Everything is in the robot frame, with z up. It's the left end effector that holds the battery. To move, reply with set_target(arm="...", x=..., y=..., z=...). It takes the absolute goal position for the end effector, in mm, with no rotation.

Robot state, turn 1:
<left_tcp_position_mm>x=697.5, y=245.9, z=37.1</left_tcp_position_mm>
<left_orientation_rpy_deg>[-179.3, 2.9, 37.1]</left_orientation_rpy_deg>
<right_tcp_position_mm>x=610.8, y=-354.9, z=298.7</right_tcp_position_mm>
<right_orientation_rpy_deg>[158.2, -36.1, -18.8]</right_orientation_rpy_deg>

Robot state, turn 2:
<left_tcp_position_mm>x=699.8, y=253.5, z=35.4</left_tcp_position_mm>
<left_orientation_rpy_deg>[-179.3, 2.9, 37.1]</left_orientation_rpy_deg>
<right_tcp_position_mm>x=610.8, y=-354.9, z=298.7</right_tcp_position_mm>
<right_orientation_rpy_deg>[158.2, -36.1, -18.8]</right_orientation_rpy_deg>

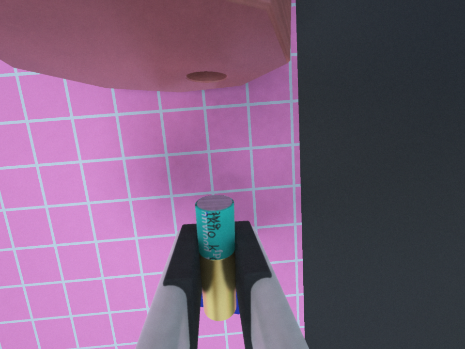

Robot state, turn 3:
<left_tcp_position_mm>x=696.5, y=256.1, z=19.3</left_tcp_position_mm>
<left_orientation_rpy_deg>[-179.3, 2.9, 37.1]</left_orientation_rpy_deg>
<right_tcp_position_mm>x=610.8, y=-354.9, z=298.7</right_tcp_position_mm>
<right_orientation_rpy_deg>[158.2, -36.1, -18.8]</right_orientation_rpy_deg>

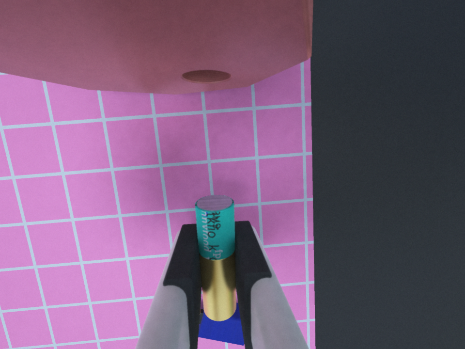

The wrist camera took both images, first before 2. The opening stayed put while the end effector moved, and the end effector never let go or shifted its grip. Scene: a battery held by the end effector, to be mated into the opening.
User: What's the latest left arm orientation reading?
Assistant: [-179.3, 2.9, 37.1]
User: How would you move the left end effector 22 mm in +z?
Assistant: set_target(arm="left", x=696.5, y=256.1, z=41.3)
